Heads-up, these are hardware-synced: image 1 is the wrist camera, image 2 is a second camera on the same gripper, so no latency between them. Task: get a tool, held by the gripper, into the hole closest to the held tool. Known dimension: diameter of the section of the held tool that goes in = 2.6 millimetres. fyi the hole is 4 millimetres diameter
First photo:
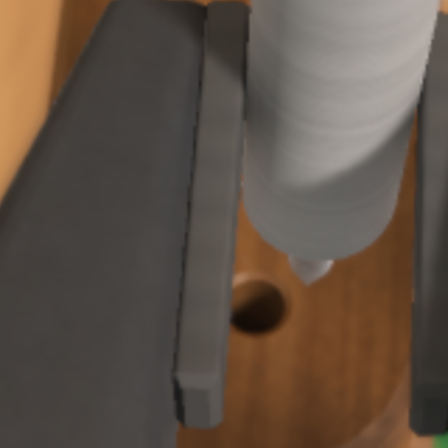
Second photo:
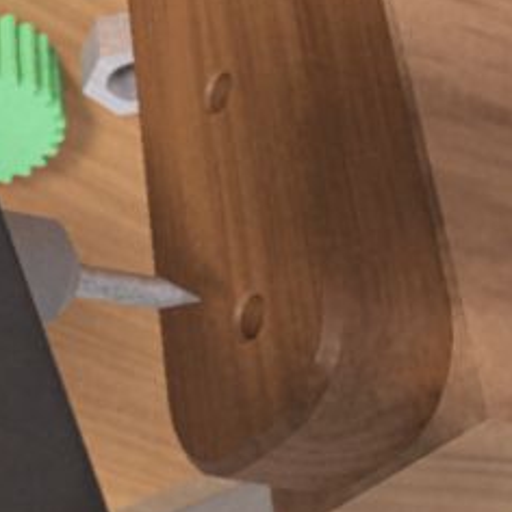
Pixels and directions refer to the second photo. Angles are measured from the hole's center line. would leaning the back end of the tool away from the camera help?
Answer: yes
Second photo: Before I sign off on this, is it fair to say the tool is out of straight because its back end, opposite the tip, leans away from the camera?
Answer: No
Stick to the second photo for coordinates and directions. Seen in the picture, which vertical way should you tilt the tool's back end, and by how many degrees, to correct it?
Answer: Up, 2°
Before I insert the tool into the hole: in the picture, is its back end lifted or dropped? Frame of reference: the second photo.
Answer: Dropped
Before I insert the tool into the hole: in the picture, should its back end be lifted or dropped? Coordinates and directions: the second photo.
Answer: Lifted
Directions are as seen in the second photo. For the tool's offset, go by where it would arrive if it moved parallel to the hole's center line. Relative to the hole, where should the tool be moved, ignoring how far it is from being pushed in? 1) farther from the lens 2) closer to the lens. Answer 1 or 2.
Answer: 1
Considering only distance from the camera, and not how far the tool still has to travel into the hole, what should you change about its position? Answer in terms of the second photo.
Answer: Move it farther from the camera
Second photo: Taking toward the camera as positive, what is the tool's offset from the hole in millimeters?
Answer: 4 mm
